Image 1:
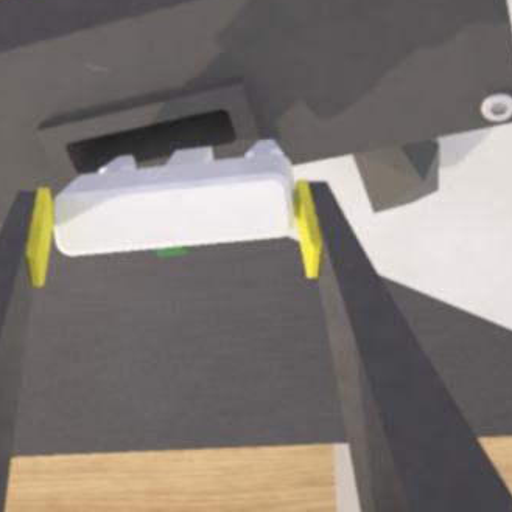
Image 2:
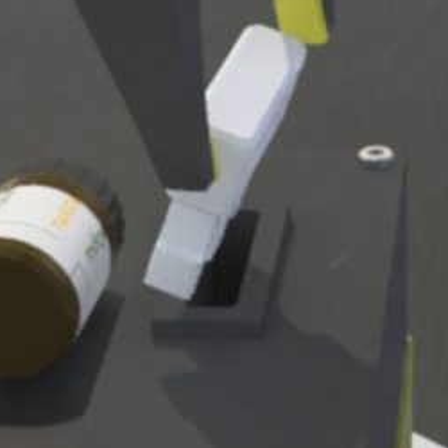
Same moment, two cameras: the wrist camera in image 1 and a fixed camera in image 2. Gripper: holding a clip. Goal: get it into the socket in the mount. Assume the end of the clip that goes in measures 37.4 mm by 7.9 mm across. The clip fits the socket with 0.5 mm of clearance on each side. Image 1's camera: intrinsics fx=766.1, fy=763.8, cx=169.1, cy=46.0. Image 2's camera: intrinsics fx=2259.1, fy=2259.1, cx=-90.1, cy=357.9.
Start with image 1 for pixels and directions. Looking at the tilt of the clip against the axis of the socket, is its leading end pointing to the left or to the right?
right
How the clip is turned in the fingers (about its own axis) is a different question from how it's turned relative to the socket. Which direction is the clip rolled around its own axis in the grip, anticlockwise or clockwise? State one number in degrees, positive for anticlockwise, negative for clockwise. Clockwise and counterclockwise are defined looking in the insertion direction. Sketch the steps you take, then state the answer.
Across its leading end, its midline runs from [119, 175] to [277, 157]
Square in the fingers, that would run from [118, 165] to [278, 167]
So it's rolled about 7° anticlockwise
Final answer: 7
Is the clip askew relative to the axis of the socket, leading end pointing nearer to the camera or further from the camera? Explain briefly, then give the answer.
If it were straight, the clip would be seen about 36° from end-on
It's seen about 17° from end-on
Its rear end leans 36 - 17 = 19° nearer to the camera, so its leading end points further from the camera
Final answer: further
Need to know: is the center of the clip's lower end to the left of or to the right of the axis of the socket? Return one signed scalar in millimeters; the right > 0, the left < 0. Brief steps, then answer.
Leading end at [196, 166], socket at [149, 142]
Gap along the axis ≈ 7.4 mm
Pushed straight in, it lands at [200, 146]
Its miss has a component of 50.9 px to the right
Scale that way ≈ 4.59 px/mm
Offset = 50.9 / 4.59 = 11.1 mm
Final answer: 11.1
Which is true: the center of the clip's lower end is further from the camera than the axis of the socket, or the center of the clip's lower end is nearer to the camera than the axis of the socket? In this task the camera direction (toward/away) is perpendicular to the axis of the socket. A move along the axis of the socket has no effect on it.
nearer
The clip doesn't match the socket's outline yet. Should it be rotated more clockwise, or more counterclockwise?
It should be rotated more counterclockwise.
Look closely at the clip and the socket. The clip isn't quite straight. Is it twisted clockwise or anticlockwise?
clockwise
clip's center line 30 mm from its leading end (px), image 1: [170, 212]
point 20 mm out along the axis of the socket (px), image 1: [132, 199]
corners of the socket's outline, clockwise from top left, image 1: [63, 143], [226, 107], [239, 141], [77, 175]
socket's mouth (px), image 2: [223, 256]
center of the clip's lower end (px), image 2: [192, 244]
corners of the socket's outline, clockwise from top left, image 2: [212, 209], [261, 210], [236, 307], [182, 306]
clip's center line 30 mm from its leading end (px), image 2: [247, 92]
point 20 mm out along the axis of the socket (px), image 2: [219, 149]
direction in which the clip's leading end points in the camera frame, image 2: [-0.22, 0.78, 0.58]
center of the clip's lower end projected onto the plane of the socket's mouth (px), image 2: [194, 284]
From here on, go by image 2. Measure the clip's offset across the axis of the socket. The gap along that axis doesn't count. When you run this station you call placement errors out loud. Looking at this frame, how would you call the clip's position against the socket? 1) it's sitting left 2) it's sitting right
1
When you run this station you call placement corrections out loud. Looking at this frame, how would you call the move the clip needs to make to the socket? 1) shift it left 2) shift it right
2
